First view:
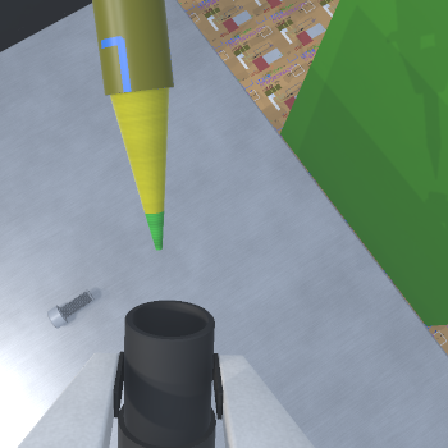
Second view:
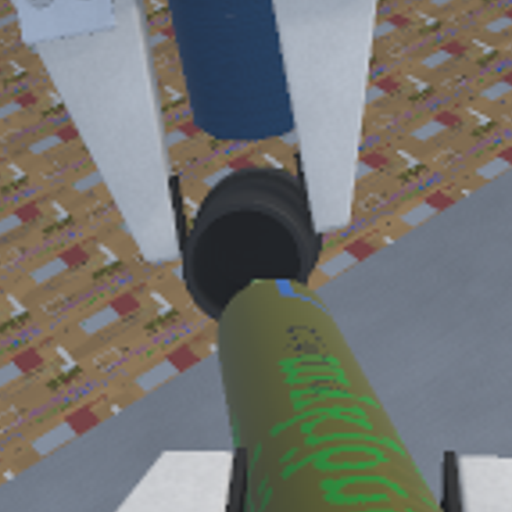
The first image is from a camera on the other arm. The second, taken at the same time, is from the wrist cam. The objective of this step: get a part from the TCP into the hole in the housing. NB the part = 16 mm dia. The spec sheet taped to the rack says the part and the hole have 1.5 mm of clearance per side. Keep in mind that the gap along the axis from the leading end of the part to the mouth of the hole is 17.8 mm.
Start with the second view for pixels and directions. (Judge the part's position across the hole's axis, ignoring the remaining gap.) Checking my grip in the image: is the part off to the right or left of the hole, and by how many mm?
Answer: Right, 3.1 mm
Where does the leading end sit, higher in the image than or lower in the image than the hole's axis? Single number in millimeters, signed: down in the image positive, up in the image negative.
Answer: -0.3
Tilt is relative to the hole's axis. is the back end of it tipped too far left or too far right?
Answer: right
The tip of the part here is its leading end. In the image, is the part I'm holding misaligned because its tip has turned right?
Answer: No
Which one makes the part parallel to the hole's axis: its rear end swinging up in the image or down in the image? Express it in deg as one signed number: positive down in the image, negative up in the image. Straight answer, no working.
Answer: 1
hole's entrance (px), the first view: (169,318)
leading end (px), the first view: (159,249)
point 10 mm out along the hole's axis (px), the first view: (170,280)
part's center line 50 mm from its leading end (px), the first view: (132,36)
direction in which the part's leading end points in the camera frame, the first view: [0.11, 0.98, 0.18]
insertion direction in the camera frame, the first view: [-0.02, 0.98, 0.20]
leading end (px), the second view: (256,283)
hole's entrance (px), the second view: (245,264)
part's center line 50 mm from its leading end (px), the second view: (283,359)
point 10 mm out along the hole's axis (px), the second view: (241,275)
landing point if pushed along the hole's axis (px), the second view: (263,262)
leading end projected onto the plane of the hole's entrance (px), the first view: (157,317)
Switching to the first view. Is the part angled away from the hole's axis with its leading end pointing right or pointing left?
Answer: right
